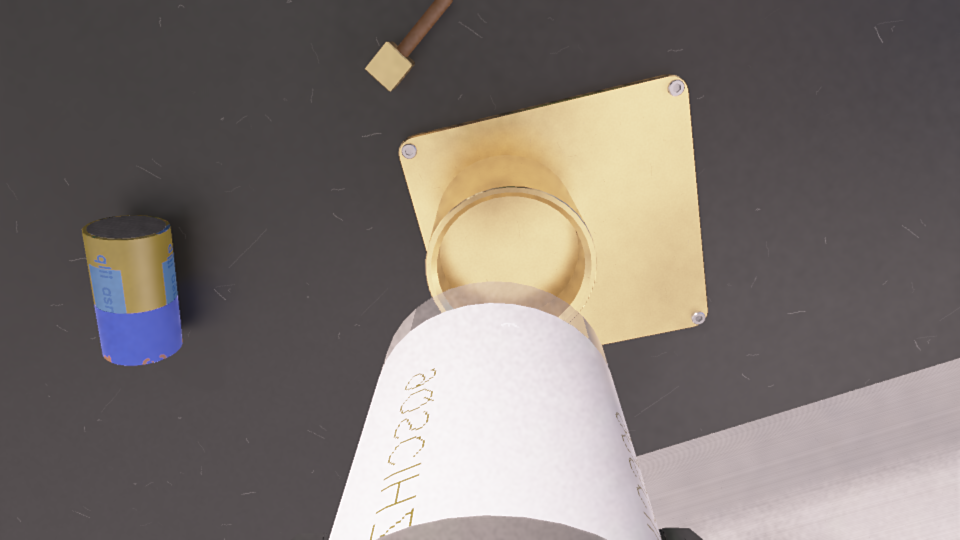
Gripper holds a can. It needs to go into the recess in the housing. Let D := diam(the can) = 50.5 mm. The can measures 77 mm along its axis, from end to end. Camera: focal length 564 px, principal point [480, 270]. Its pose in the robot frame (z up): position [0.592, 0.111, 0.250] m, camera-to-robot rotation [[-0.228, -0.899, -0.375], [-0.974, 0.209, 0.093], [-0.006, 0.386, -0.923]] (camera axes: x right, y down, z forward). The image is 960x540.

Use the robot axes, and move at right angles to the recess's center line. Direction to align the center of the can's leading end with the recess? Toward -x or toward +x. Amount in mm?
-x, 8.4 mm
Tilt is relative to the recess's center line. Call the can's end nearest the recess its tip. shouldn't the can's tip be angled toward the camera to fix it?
no
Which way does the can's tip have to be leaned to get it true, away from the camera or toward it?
Away
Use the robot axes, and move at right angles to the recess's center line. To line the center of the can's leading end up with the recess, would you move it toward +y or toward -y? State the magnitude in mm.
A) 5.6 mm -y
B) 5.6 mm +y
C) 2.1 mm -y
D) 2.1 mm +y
A
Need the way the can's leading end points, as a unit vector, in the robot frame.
[0.05, -0.03, -1.00]
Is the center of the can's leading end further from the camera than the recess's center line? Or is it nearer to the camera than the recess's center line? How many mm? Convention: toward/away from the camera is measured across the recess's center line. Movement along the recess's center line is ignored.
nearer, 7.5 mm
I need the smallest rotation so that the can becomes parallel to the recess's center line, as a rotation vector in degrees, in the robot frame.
[2, 3, 0]
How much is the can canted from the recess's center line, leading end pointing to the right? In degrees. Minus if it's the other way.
1
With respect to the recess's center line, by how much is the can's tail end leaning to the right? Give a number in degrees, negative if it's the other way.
-1
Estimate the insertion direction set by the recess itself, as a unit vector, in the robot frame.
[0.00, 0.00, -1.00]
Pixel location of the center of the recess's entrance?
[511, 270]
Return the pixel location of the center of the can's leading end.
[495, 374]
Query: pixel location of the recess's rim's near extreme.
[505, 198]
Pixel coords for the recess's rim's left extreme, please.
[437, 276]
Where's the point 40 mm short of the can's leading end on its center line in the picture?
[495, 518]
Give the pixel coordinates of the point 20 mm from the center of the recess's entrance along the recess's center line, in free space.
[513, 293]
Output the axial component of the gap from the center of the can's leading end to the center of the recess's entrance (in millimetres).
78.8 mm
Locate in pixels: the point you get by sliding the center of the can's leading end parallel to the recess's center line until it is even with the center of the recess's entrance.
[491, 252]
